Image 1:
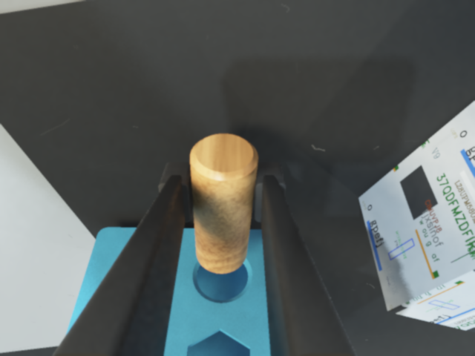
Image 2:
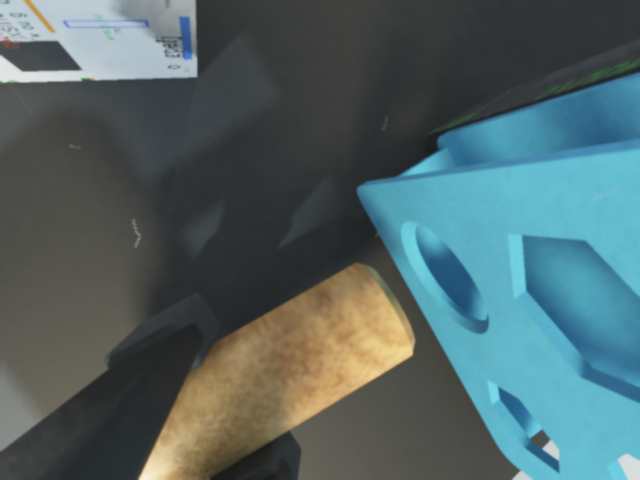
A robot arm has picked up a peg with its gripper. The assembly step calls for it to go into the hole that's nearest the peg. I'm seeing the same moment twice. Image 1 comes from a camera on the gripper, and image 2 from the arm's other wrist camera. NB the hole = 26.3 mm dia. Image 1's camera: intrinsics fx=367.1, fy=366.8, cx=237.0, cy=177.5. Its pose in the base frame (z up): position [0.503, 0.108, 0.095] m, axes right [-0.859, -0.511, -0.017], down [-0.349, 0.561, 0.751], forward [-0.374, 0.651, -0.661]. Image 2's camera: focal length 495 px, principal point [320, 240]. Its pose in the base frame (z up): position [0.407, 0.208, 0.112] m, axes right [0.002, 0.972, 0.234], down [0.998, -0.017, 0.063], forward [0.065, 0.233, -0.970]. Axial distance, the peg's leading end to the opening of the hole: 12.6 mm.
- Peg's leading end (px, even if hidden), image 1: [221, 252]
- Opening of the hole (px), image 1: [222, 274]
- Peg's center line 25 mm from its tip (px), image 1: [222, 222]
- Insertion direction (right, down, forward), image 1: [0.00, 0.66, 0.75]
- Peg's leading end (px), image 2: [389, 304]
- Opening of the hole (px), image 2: [441, 277]
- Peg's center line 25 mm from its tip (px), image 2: [296, 359]
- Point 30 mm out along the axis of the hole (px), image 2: [332, 351]
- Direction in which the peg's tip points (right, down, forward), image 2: [0.87, -0.48, 0.13]
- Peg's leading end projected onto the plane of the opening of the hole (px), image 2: [432, 275]
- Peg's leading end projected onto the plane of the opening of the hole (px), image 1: [222, 265]
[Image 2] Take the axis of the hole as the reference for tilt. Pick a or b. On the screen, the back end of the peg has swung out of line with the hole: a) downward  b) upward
b
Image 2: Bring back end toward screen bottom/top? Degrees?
Toward screen bottom, 3°
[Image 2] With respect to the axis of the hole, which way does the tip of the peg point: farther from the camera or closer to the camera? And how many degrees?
1° closer
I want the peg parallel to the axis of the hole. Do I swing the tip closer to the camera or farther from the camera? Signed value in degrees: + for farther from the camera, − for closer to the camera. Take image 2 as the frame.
1
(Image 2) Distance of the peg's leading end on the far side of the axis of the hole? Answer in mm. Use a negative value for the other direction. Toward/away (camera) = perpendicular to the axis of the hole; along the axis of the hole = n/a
4.7
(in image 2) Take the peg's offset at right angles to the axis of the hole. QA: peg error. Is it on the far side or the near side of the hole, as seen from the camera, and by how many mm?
Far side, 4.7 mm
